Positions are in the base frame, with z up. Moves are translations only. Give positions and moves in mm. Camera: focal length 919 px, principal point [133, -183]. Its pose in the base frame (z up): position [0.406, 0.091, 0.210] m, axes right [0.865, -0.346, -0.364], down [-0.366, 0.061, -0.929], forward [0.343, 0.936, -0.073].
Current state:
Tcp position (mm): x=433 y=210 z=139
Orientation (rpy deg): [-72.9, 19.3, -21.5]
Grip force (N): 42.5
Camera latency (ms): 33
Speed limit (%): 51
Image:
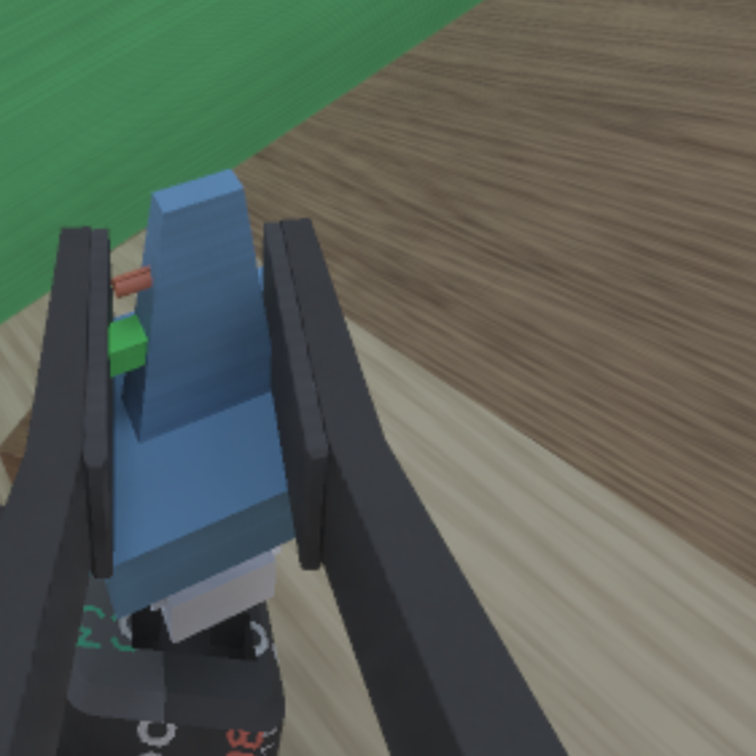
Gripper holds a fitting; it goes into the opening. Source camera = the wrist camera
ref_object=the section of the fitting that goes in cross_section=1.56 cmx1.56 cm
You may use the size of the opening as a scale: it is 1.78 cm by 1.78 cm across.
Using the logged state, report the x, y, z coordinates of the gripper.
x=433 y=210 z=139
